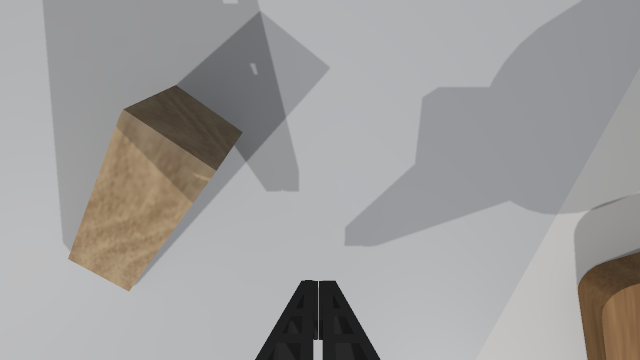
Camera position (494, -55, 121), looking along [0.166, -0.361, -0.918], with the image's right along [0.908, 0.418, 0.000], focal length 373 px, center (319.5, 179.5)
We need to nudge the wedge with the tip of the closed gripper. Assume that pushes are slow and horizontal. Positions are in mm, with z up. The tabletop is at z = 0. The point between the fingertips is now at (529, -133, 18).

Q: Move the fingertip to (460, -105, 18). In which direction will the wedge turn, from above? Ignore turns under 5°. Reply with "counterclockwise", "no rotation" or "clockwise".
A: counterclockwise
